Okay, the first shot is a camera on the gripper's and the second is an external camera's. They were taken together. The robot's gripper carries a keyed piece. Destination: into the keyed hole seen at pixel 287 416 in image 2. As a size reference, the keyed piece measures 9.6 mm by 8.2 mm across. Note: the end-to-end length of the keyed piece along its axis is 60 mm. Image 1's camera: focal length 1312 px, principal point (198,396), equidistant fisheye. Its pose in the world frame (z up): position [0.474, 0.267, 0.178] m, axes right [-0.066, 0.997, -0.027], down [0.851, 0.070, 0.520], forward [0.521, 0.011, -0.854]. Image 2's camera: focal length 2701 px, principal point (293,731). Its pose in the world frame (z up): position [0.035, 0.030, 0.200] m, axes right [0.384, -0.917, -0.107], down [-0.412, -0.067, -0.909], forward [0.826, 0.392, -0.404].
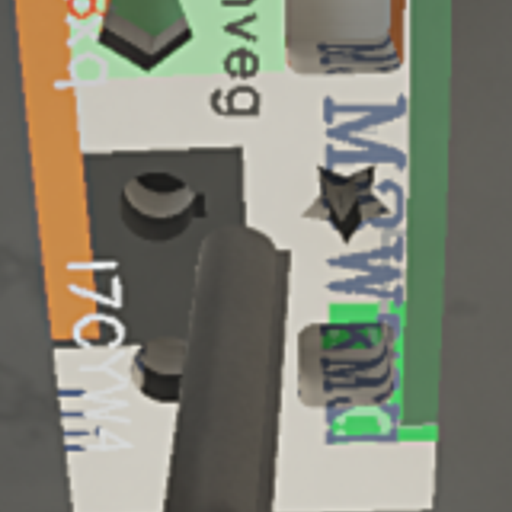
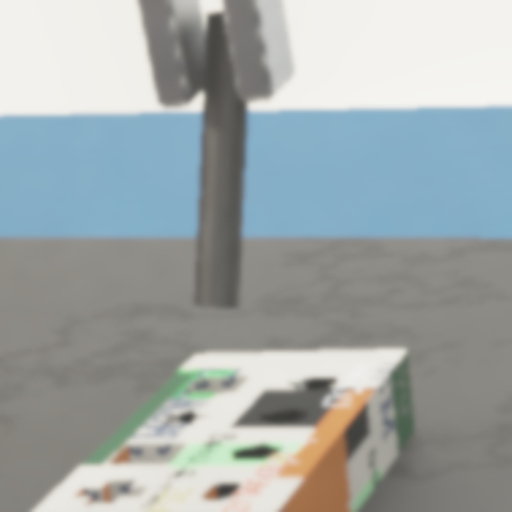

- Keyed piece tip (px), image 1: (239,255)
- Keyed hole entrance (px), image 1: (156,207)
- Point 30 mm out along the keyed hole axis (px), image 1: (140,320)
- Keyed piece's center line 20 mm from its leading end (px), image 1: (223,395)
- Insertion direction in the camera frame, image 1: [0.03, -0.52, 0.85]
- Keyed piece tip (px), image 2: (219,307)
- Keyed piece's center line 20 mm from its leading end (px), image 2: (224,210)
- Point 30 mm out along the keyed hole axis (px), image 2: (271,279)
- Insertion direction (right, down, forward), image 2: [0.11, 0.91, 0.40]
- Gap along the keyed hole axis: 25.7 mm
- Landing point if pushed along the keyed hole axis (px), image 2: (234,424)
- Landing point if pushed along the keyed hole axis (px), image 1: (238,165)

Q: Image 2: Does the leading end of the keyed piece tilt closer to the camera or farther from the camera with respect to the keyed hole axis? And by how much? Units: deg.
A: 13° closer

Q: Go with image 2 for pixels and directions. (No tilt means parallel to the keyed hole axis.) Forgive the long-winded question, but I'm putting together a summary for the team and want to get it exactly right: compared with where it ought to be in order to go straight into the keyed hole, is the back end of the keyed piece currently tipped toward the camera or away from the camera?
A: Away

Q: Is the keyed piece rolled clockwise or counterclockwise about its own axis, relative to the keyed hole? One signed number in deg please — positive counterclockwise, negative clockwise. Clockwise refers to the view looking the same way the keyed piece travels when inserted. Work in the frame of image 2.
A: -3

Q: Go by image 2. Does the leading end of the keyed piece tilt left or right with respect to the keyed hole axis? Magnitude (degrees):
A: 9° left

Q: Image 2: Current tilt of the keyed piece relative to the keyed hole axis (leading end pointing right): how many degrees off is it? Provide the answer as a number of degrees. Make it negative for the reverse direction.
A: -9

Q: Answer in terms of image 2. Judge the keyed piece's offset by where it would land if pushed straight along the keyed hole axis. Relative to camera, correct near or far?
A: Far

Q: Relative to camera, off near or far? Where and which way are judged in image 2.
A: Near

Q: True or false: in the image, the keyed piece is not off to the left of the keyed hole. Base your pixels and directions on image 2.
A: False

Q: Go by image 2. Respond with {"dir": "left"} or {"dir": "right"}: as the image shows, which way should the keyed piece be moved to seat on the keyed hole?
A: {"dir": "right"}
